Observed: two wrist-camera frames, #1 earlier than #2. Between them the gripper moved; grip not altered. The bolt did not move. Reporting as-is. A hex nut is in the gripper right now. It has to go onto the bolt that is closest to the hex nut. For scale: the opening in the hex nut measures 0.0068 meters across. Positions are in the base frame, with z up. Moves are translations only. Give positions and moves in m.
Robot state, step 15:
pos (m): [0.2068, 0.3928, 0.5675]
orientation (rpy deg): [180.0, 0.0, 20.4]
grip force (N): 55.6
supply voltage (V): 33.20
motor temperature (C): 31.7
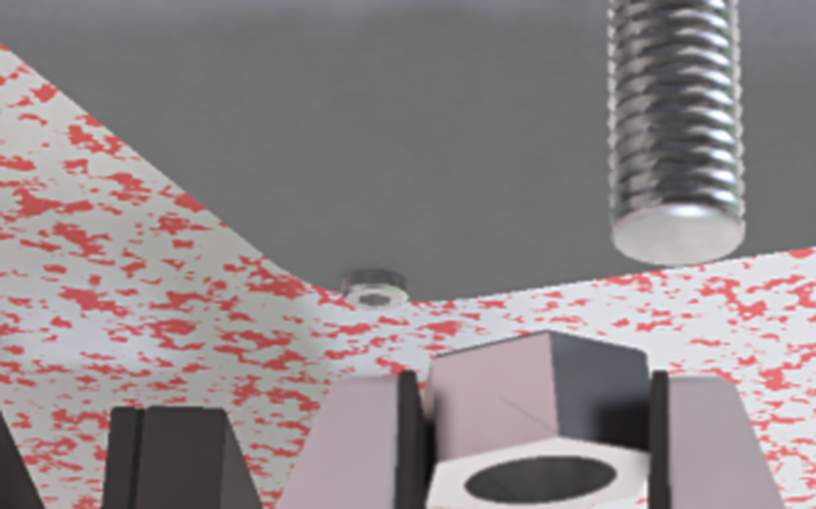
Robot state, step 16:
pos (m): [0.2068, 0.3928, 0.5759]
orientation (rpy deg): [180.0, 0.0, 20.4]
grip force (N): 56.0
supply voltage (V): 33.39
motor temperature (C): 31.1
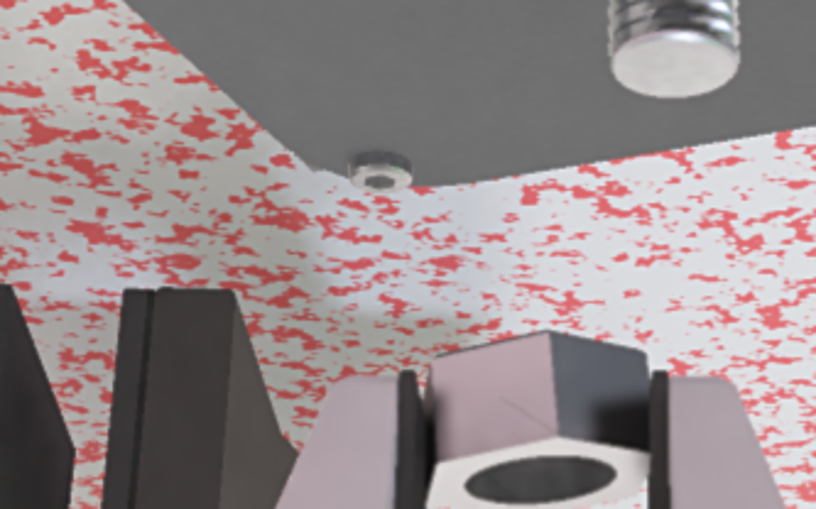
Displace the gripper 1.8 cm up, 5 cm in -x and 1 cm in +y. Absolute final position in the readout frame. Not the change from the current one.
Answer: [0.1568, 0.4028, 0.5939]
